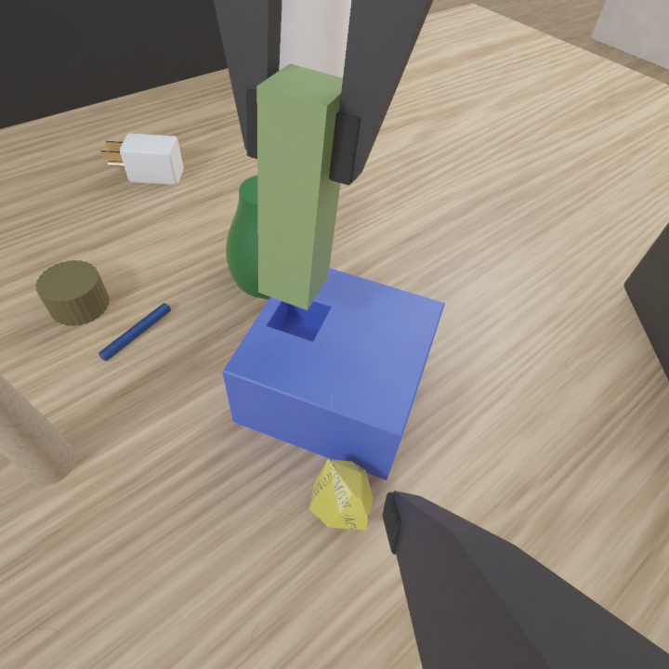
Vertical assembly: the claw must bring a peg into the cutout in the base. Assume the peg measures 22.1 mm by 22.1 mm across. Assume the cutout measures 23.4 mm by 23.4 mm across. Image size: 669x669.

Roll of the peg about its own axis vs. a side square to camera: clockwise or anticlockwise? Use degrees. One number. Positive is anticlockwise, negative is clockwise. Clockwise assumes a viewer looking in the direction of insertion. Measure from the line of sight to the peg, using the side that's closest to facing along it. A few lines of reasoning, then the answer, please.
Across its bottom, its midline runs from [270, 276] to [318, 293]
Square to the camera, that would run from [267, 283] to [320, 287]
So it's rolled about 23° clockwise
So: -23
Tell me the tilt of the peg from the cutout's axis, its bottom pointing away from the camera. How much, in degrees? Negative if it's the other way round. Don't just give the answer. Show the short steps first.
Bottom at [294, 285]
50 mm back along its center line: [301, 178]
If it were straight, that would be at [292, 183]
The difference has a component of 5.0 px further from the camera
At about 1.69 px/mm, that's 5.0 / 1.69 = 3.0 mm
Its rear end leans asin(3.0 / 50) = 3° that way, so its bottom points nearer to the camera
So: -3
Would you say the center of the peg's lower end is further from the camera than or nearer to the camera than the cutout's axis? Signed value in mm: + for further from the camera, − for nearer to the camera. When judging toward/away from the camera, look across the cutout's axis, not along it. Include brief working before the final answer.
Bottom at [294, 285], cutout at [299, 315]
Gap along the axis ≈ 26.2 mm
Pushed straight in, it lands at [294, 324]
Its miss has a component of 8.9 px nearer to the camera
Scale that way ≈ 1.62 px/mm
Offset = 8.9 / 1.62 = 5.5 mm
So: -5.5
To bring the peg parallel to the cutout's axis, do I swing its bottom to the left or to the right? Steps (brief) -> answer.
Bottom at [294, 285]
50 mm back along its center line: [301, 178]
If it were straight, that would be at [292, 183]
The difference has a component of 8.1 px to the right
At about 2.89 px/mm, that's 8.1 / 2.89 = 2.8 mm
Its rear end leans asin(2.8 / 50) = 3° that way, so its bottom points to the left
So: right
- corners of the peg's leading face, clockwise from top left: [282, 262], [328, 278], [307, 310], [258, 292]
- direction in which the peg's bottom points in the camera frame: [-0.11, 0.67, 0.74]
